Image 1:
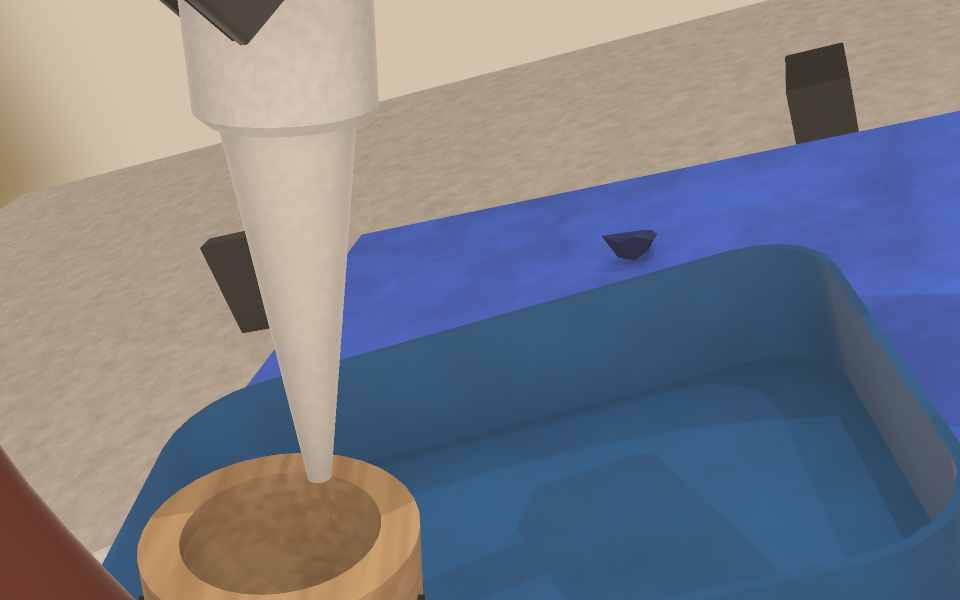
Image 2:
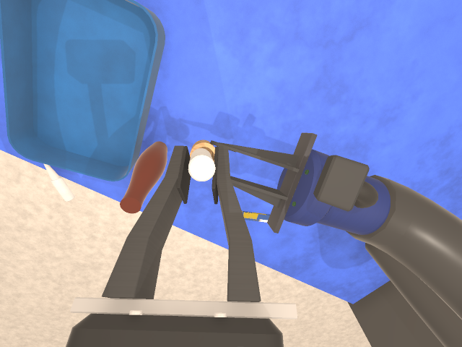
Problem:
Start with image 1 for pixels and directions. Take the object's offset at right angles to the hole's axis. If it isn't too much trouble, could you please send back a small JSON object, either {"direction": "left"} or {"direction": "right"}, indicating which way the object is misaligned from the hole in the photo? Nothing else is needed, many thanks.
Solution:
{"direction": "right"}

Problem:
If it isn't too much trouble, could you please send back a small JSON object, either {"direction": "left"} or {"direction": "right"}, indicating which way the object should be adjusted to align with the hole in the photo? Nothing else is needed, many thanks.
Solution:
{"direction": "left"}

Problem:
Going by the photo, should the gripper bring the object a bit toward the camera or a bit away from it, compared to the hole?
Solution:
A bit toward the camera, 3 mm.

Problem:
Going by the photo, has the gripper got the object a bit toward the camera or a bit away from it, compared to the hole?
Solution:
A bit away from the camera, 3 mm.

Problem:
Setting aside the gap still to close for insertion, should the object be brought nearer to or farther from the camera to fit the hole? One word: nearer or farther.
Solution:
nearer
